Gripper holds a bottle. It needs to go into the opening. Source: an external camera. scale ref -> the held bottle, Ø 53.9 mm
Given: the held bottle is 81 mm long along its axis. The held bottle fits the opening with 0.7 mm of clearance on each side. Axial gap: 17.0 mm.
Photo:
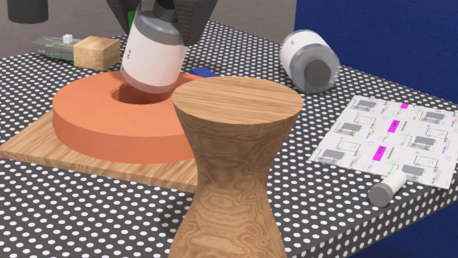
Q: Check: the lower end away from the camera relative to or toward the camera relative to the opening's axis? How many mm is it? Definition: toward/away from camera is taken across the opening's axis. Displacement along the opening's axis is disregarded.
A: Hard to tell from this view: probably between 4.0 mm toward and 7.0 mm away. A closer look or another angle would help.
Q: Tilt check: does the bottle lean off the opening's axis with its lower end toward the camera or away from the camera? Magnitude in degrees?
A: Away, 16°
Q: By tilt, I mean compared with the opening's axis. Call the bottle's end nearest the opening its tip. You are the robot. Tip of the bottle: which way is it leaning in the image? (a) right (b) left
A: b
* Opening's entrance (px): (140, 93)
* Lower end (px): (147, 76)
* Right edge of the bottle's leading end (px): (173, 82)
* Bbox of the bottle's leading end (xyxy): [122, 60, 173, 93]
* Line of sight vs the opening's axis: 69°
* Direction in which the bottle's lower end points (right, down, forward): [-0.28, 0.70, 0.65]
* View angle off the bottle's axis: 56°
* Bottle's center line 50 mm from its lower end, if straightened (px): (147, 24)
